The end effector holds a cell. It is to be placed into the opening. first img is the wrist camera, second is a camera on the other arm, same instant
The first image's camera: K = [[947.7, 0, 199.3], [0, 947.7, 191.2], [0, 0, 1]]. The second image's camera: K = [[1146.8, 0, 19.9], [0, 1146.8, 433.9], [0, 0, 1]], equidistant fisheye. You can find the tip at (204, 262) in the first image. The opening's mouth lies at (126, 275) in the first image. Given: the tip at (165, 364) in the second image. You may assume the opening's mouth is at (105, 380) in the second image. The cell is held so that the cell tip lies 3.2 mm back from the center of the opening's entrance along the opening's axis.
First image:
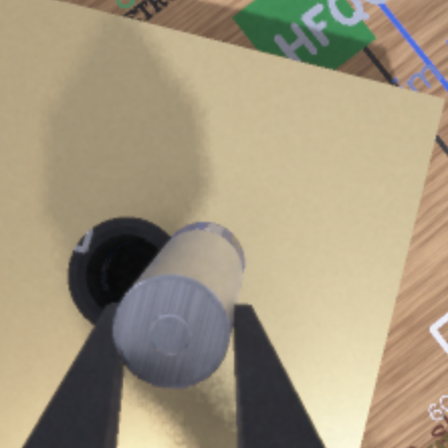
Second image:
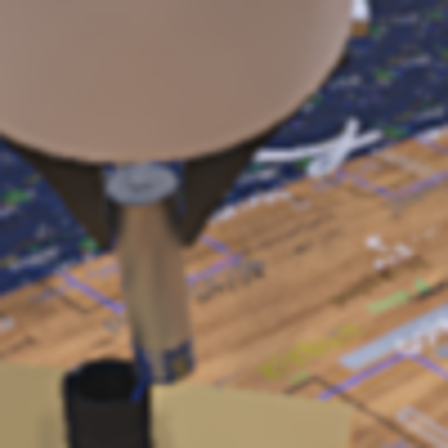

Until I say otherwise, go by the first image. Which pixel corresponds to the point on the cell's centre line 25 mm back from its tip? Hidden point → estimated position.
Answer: (194, 283)

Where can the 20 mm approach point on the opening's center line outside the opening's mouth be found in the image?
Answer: (116, 275)

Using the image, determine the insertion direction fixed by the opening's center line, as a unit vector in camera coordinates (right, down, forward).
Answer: [0.02, 0.09, 1.00]

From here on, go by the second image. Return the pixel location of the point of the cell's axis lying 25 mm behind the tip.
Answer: (156, 300)

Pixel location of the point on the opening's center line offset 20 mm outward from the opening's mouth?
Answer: (101, 322)

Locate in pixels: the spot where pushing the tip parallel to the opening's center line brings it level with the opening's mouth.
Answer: (165, 373)

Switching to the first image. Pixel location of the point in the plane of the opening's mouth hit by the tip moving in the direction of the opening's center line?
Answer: (204, 262)

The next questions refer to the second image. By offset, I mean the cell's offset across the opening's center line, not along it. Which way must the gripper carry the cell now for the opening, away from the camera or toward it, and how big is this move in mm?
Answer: Toward the camera, 2 mm.

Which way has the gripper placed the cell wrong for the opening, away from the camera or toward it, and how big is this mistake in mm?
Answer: Away from the camera, 2 mm.

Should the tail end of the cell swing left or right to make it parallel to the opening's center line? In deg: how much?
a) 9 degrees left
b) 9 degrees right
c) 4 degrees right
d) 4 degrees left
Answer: c

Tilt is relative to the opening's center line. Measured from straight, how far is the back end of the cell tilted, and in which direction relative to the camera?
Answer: 10°, toward the camera

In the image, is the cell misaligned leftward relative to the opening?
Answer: No

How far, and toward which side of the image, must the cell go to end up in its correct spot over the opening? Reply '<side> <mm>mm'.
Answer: left 18mm

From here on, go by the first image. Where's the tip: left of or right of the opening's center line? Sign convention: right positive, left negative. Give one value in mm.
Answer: 18

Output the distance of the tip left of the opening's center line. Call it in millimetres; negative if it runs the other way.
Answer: -18

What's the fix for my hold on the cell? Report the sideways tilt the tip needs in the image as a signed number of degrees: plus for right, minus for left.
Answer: -4°

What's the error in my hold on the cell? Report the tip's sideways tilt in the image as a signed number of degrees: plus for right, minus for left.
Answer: 4°

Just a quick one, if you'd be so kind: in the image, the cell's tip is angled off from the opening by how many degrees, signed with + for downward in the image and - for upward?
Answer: -11°

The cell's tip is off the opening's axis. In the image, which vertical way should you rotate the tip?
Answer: Down
